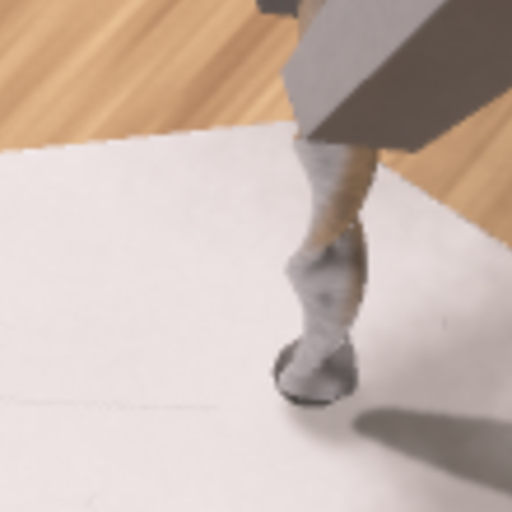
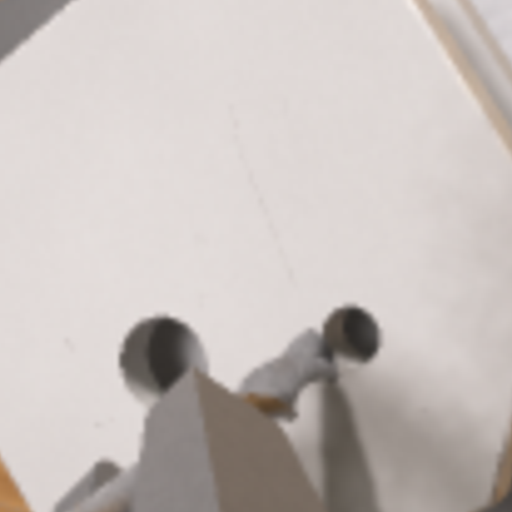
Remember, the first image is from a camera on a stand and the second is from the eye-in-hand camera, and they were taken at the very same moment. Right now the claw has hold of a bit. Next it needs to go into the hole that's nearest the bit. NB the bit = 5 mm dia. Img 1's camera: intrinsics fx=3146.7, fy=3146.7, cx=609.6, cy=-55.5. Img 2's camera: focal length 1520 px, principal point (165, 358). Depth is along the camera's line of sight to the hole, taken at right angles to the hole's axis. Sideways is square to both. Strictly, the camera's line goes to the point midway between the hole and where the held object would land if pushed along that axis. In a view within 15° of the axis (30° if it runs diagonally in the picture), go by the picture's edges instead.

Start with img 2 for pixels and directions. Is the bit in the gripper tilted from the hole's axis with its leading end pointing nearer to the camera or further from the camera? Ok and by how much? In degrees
Further, 3°
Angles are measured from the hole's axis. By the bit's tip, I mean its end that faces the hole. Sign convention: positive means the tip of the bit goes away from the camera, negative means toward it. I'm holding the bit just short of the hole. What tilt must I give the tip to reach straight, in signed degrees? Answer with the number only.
-3
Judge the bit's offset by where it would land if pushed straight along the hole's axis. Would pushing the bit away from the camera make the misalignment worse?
Yes
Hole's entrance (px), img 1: (314, 371)
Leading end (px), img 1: (316, 384)
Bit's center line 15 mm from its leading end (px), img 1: (327, 246)
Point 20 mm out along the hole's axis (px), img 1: (291, 199)
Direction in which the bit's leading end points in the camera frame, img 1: [-0.11, 0.64, 0.76]
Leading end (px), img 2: (320, 355)
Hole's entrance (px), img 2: (350, 336)
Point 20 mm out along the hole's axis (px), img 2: (259, 375)
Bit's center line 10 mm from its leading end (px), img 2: (286, 384)
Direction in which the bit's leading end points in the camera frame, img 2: [0.36, -0.23, 0.91]
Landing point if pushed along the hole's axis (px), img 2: (330, 351)
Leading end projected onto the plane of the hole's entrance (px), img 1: (319, 402)
